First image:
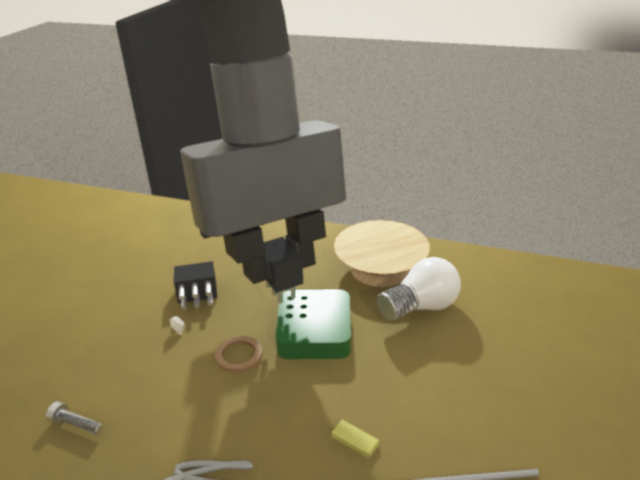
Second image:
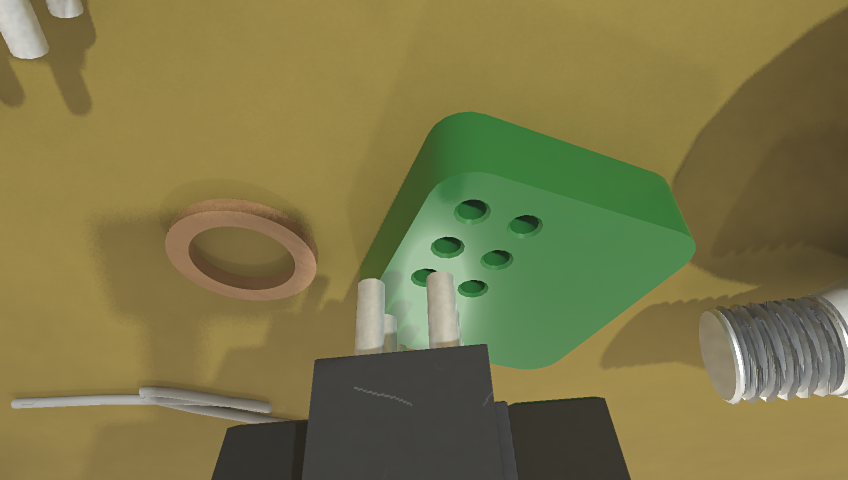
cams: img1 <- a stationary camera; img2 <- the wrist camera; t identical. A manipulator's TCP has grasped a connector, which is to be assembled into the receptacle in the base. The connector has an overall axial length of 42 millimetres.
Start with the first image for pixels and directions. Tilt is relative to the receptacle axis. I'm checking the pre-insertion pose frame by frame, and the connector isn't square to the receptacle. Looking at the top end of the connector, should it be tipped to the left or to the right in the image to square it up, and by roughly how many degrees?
To the left, about 2.0°
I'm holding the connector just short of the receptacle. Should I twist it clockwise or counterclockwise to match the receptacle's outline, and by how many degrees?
Clockwise, 29.6 degrees.
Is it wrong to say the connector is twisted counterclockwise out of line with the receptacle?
No
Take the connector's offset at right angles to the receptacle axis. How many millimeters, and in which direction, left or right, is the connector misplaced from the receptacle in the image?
12.8 mm, left
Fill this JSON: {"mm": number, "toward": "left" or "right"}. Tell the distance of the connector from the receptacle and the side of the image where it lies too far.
{"mm": 12.8, "toward": "left"}
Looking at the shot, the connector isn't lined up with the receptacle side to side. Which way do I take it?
Right
